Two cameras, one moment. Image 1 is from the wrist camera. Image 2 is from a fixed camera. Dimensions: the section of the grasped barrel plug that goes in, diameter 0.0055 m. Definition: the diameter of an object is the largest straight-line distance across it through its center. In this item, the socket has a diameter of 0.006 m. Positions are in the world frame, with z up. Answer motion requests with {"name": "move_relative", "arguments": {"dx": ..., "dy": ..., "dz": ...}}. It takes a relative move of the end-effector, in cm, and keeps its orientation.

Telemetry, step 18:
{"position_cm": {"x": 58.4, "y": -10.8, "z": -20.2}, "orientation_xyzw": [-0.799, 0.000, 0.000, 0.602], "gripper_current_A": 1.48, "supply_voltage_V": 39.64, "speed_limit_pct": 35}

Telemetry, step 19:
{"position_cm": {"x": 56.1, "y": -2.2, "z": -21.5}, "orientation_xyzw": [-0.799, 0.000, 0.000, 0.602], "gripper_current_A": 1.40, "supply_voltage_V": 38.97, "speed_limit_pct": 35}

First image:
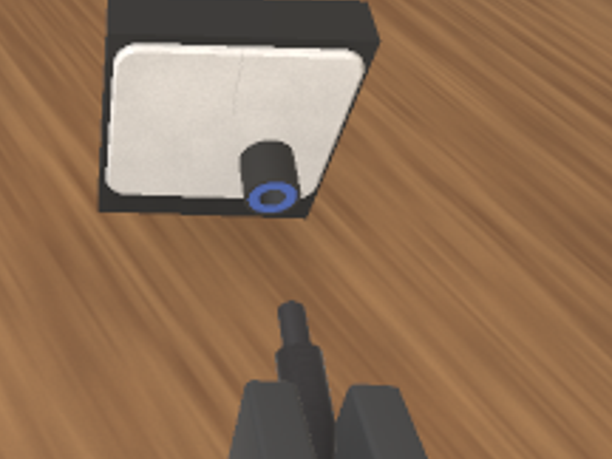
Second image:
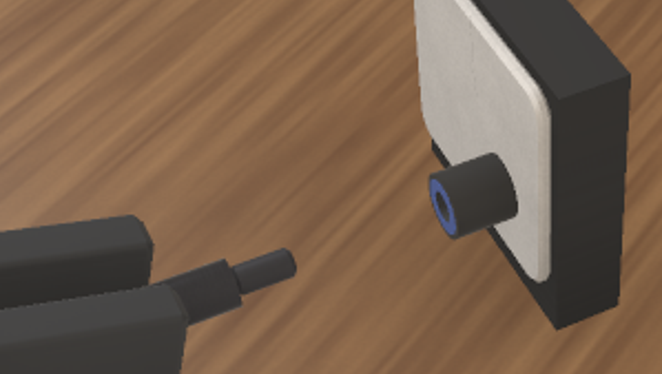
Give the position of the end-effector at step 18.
{"x": 58.4, "y": -10.8, "z": -20.2}
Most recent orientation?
[-0.799, 0.000, 0.000, 0.602]
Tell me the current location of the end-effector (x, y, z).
{"x": 56.1, "y": -2.2, "z": -21.5}
